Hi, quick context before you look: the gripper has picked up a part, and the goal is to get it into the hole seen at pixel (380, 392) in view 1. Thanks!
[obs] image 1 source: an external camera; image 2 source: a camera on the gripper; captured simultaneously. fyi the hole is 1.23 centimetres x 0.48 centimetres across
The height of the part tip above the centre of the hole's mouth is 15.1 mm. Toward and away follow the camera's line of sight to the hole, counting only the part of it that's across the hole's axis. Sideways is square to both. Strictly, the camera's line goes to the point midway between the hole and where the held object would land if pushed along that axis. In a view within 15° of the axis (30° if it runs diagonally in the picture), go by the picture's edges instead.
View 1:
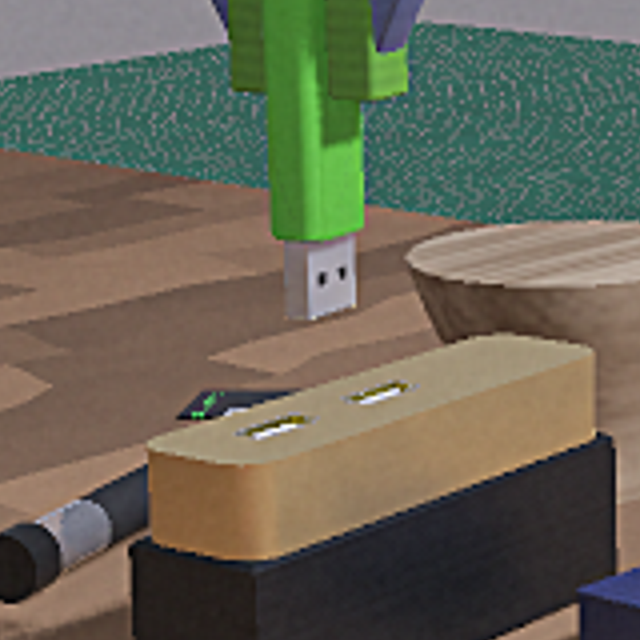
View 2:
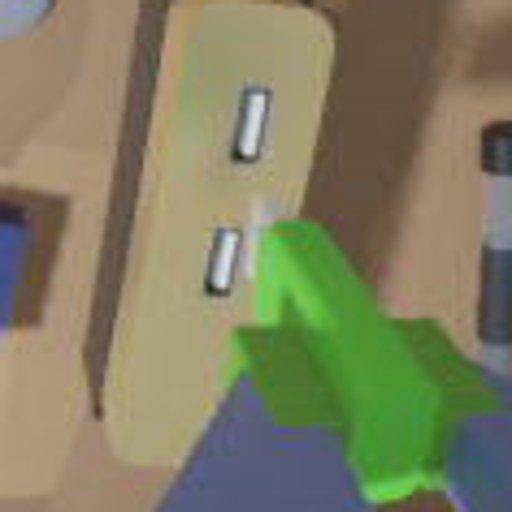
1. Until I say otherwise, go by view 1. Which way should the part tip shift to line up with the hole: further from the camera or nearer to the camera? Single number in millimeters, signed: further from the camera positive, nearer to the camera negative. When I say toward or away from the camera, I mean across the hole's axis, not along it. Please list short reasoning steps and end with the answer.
View 1: tip at [321, 311], hole at [380, 392]
View 2: tip at [264, 232], hole at [222, 262]
Let g be the gap along the axis, d the offset away from view 1's camera, and s the offset to the right in view 1
s ≈ -8.5 mm
In view 1 it looks 12.5 mm out along the axis: 0.97 g + 0.25 d = 12.5
In view 2 it looks -1.3 mm out along the axis: 0.48 g + 0.87 d + 0.11 s = -1.3
Solving: g = 15.1 mm, d = -8.8 mm
Answer: +8.8
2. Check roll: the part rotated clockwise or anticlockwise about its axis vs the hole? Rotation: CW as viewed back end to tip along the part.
Anticlockwise
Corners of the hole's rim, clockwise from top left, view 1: [342, 399], [394, 382], [418, 386], [366, 403]
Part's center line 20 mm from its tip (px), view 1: [316, 180]
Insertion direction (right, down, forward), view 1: [0.02, 0.98, 0.20]
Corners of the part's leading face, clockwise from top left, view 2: [253, 194], [283, 194], [274, 269], [245, 269]
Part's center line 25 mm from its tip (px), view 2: [313, 313]
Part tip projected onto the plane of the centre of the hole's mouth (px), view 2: [240, 194]
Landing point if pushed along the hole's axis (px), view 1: [325, 409]
